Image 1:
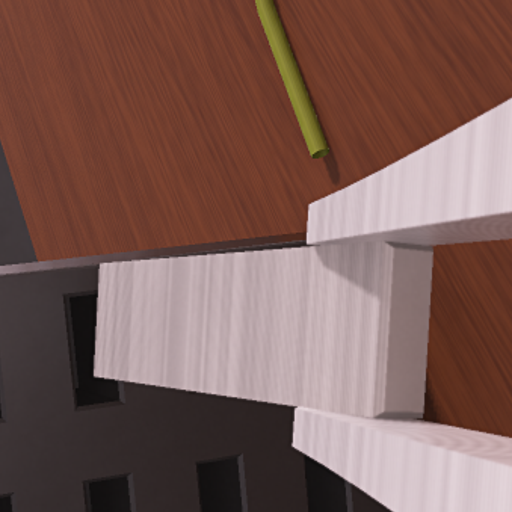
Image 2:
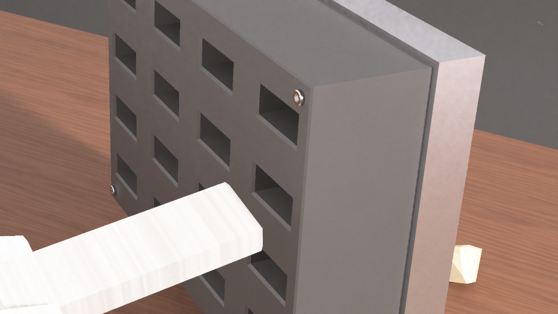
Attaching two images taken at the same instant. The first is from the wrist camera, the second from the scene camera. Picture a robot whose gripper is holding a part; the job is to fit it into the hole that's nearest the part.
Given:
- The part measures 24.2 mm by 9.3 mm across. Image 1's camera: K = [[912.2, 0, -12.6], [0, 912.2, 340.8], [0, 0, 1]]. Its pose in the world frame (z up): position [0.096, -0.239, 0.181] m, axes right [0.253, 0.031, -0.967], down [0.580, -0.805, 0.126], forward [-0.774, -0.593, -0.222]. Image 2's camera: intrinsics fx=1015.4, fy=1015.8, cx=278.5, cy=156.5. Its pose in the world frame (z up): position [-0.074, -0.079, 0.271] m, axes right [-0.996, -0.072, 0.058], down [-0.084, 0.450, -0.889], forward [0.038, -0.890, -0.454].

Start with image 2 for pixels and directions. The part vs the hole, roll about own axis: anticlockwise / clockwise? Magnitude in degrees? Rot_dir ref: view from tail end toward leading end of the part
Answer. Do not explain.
Clockwise, 10°
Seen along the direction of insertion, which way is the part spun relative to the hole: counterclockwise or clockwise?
It's spun clockwise.
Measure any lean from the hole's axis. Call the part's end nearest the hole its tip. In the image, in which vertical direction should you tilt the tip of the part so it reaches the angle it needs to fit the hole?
Down
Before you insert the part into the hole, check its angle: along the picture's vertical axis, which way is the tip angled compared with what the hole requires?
Up
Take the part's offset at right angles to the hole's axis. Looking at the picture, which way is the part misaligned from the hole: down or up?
Down
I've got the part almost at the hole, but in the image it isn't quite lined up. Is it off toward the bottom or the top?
bottom
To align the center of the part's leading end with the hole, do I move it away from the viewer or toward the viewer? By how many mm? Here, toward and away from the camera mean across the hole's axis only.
Away, 5.7 mm
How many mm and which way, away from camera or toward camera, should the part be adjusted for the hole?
5.7 mm away from the camera.
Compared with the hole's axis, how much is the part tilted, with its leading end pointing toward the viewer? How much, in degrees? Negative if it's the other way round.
6
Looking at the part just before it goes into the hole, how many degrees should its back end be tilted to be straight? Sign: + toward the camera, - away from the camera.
+6°
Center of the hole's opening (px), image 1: (94, 349)
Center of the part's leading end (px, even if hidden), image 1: (113, 320)
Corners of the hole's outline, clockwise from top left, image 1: (67, 297), (110, 292), (121, 400), (78, 407)
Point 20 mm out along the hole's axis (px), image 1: (127, 355)
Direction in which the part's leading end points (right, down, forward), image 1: [-0.39, -0.04, 0.92]
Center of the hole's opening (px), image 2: (271, 195)
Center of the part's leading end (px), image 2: (245, 214)
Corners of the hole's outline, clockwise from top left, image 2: (253, 164), (291, 199), (289, 228), (252, 192)
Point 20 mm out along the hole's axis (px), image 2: (215, 207)
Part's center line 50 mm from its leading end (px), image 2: (94, 272)
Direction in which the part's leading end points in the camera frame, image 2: [0.88, -0.32, 0.36]
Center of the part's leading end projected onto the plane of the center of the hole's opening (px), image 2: (281, 206)
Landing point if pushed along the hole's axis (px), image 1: (93, 319)
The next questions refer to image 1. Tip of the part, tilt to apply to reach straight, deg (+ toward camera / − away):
-10°
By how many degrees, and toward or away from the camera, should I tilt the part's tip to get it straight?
10 degrees, away from the camera.
